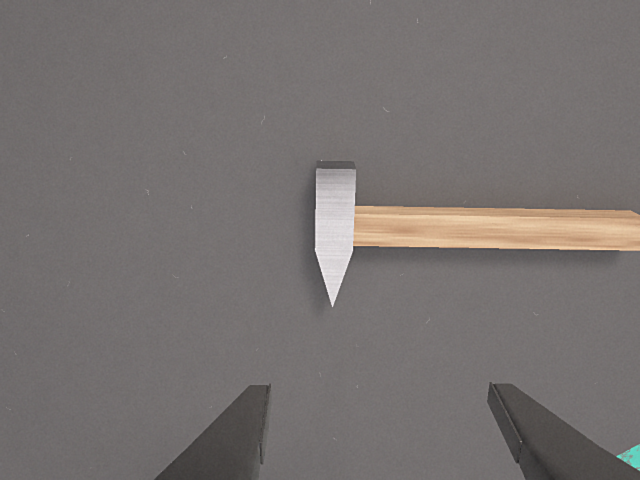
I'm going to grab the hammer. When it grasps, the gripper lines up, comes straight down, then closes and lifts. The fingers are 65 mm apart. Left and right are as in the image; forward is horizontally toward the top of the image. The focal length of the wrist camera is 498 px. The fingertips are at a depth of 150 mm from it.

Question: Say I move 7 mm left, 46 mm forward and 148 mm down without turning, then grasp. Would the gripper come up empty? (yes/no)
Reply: yes

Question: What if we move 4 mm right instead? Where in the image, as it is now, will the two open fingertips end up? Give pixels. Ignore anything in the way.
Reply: [285, 393] and [501, 392]

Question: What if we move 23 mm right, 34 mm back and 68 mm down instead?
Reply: [339, 360] and [483, 359]

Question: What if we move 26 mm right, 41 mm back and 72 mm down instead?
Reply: [344, 367] and [484, 366]

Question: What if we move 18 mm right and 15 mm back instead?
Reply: [332, 432] and [541, 431]
